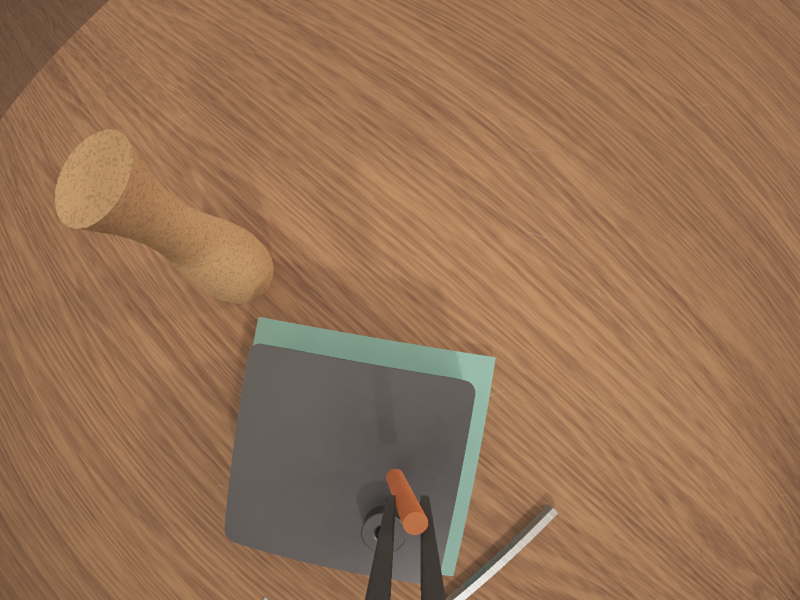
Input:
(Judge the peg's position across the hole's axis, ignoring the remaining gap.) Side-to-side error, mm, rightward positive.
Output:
0.6 mm

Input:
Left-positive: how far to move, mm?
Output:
0.6 mm

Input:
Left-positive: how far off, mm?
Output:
-0.6 mm

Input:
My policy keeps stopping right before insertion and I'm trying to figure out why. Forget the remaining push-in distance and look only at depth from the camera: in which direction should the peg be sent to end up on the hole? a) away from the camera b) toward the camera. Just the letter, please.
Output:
a

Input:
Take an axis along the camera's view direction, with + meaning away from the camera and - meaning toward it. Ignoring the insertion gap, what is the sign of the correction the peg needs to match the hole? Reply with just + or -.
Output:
+

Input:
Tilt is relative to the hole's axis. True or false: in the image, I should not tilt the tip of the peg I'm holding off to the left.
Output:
True

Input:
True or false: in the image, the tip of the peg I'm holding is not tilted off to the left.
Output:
False

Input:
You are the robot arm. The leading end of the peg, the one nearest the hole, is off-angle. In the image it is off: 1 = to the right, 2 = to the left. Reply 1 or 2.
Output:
2
